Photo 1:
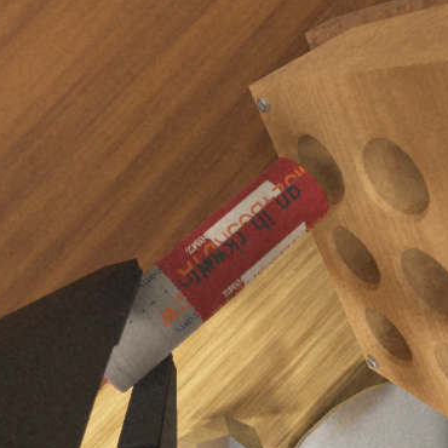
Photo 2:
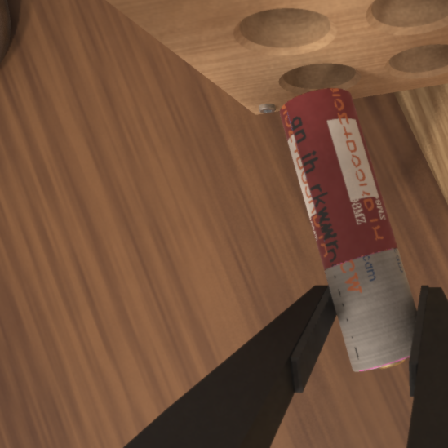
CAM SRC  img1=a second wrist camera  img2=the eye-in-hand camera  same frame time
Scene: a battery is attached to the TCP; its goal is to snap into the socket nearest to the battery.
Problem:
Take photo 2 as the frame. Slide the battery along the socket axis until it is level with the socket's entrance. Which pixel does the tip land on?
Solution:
(311, 71)
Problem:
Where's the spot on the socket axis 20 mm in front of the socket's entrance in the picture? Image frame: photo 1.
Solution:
(254, 207)
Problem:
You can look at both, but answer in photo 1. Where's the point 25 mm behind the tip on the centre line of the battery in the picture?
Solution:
(227, 251)
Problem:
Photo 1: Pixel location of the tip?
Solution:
(303, 185)
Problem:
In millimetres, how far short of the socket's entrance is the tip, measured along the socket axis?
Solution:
8.4 mm
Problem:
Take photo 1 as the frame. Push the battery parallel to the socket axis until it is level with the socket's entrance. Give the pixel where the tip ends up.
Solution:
(330, 169)
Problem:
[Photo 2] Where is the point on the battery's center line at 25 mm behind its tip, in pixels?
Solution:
(343, 198)
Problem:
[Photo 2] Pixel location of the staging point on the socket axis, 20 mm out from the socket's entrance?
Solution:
(329, 154)
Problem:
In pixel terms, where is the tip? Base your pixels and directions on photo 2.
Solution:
(315, 103)
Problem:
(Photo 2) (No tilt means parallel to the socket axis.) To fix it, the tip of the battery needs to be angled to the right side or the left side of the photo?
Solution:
It needs to be angled to the right side.
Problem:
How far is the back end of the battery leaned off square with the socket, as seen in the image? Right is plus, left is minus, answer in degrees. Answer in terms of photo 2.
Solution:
9°
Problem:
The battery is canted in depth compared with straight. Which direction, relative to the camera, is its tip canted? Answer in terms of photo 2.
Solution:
Away from the camera
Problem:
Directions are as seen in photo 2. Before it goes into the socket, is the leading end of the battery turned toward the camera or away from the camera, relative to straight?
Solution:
away
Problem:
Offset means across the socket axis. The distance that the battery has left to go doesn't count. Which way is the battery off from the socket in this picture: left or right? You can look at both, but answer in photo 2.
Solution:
left
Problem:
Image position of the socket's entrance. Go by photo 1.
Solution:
(316, 169)
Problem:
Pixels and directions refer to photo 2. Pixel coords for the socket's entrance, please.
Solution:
(320, 80)
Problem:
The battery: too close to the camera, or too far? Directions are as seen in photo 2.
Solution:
Too close
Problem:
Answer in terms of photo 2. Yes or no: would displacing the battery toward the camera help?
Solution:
No
